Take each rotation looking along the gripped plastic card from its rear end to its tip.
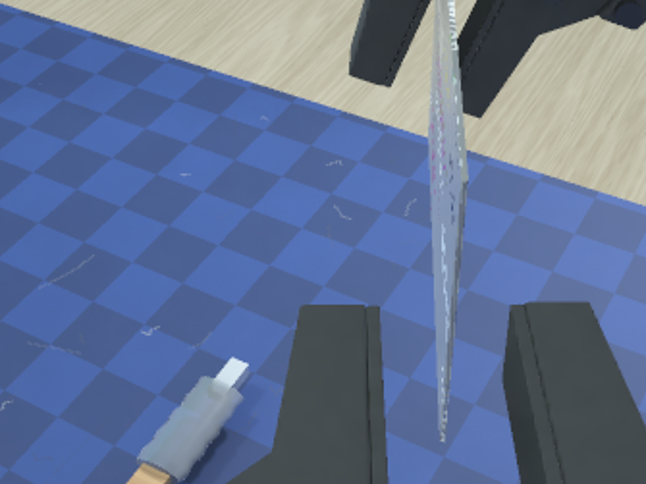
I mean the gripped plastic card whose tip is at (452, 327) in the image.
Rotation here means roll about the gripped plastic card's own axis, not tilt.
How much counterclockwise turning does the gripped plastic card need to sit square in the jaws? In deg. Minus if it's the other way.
+20
